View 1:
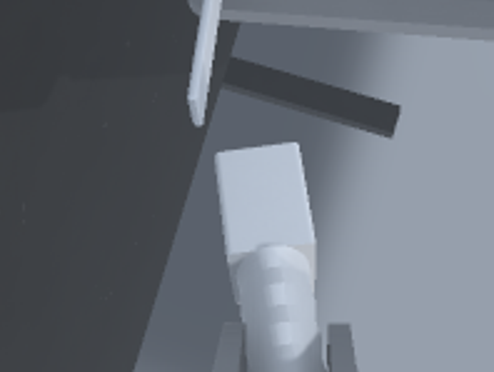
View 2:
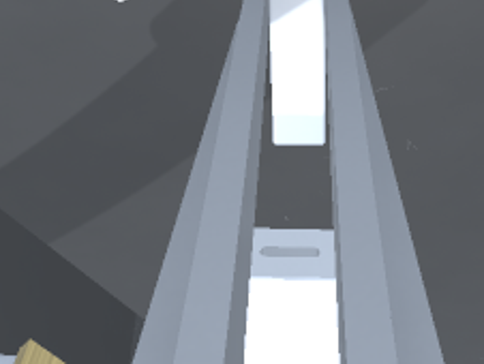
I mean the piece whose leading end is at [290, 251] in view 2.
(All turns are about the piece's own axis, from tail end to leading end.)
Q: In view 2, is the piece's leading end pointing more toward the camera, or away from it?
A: Toward

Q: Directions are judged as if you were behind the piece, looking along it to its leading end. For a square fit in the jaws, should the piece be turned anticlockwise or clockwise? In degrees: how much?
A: 0.0°
